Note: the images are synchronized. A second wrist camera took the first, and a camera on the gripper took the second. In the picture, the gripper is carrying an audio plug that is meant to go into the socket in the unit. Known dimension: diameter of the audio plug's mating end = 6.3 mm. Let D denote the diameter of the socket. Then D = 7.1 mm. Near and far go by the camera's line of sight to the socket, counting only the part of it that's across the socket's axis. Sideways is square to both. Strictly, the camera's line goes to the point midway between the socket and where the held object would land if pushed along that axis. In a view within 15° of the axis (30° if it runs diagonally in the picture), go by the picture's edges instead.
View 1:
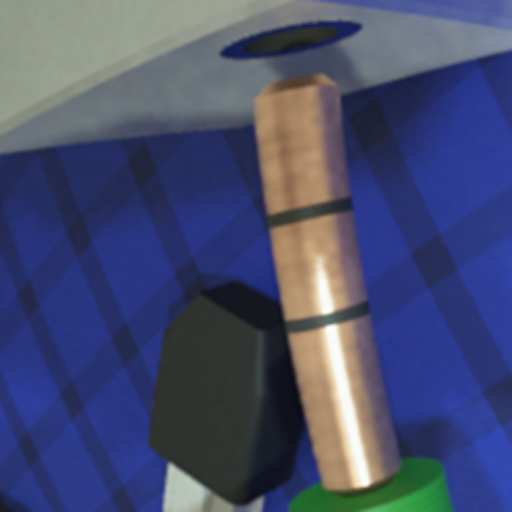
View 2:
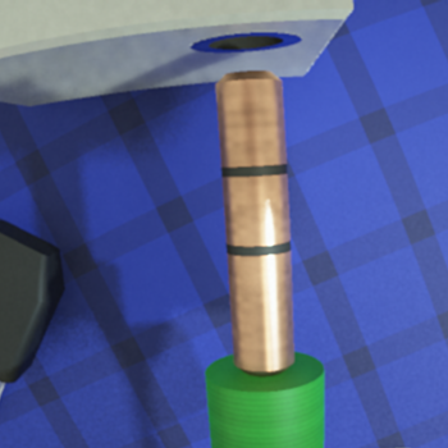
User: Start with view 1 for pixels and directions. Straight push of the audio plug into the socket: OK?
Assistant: Yes. It's lined up and straight, so slide it straight in.
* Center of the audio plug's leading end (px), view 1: (294,81)
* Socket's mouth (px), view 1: (291,39)
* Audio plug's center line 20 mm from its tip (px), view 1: (335,356)
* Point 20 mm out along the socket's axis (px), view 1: (328,314)
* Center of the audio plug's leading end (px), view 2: (248,73)
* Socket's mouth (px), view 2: (246,42)
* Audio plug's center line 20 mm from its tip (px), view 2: (260,275)
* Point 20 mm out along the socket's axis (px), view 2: (261,245)
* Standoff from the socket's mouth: 0.0031 m
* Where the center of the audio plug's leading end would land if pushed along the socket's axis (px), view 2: (245,42)
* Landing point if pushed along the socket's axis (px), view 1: (290,39)
